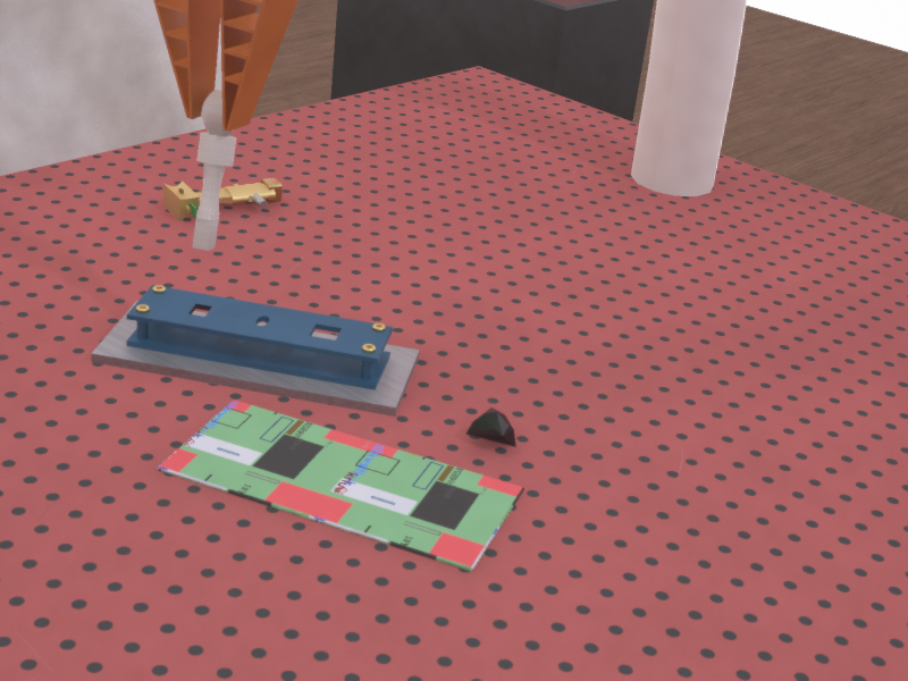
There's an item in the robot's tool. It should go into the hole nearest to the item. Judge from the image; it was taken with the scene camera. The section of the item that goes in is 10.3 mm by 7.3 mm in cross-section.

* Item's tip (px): [203, 248]
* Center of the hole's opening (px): [200, 310]
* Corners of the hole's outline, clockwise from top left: [195, 303], [212, 306], [204, 316], [188, 313]
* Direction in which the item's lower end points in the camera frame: [-0.16, 0.97, 0.18]
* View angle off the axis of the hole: 63°
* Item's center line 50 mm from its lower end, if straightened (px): [206, 142]
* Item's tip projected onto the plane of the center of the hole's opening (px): [201, 306]

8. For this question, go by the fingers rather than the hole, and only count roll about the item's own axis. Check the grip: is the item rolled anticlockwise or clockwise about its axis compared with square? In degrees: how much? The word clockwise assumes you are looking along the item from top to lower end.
Anticlockwise, 21°

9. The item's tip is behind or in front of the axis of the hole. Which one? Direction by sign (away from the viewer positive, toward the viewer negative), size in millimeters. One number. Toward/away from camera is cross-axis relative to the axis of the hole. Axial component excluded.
+3.2

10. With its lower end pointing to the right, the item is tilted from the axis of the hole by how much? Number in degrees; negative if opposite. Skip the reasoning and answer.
-6

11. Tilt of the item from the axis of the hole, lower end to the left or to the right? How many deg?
Left, 6°

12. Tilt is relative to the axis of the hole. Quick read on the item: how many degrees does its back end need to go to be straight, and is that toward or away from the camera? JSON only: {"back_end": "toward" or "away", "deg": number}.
{"back_end": "toward", "deg": 16}

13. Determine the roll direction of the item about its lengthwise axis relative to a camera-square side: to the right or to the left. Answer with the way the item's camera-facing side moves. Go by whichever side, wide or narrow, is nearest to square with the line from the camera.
Left
